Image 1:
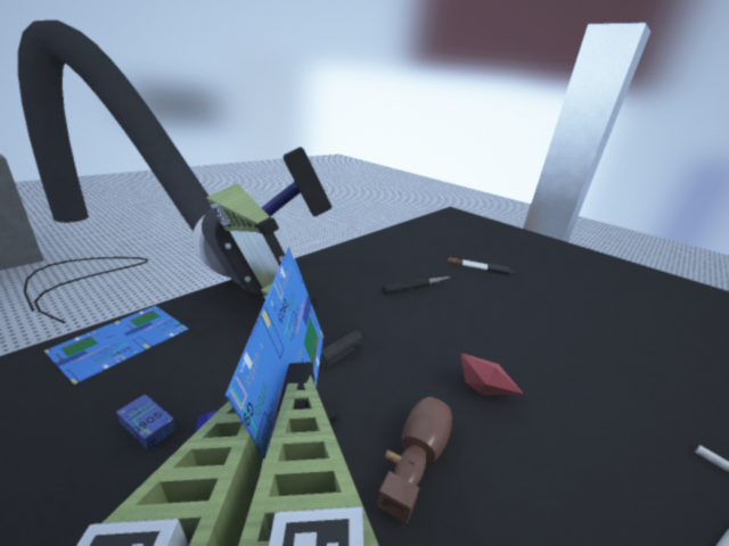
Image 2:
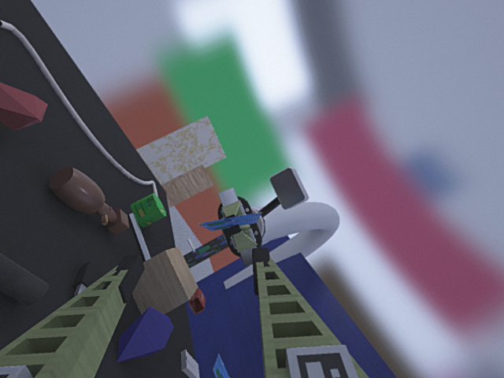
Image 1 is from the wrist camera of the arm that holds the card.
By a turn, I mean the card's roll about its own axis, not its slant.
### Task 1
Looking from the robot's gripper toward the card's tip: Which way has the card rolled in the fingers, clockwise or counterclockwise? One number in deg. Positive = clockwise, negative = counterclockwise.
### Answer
-11
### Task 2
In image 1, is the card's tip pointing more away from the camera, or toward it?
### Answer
Away
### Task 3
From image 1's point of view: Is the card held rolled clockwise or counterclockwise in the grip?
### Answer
Counterclockwise
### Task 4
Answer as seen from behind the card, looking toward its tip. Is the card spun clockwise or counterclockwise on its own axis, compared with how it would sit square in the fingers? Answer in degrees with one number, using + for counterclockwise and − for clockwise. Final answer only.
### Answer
+11
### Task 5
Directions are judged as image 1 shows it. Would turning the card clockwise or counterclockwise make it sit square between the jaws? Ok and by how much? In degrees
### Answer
Clockwise, 11°
